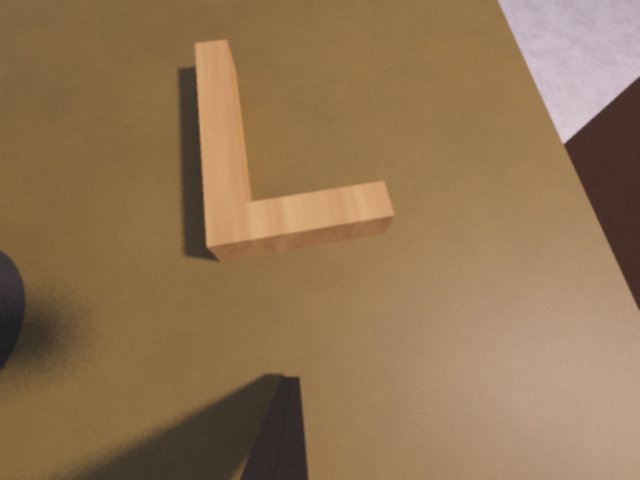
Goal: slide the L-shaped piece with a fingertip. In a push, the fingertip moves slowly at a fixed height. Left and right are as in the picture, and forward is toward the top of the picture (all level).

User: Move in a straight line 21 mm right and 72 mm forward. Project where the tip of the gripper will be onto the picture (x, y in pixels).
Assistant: (340, 218)

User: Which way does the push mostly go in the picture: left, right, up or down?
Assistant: up

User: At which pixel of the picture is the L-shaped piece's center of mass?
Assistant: (254, 166)

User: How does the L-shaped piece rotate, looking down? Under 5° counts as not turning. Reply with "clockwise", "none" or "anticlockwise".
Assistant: anticlockwise
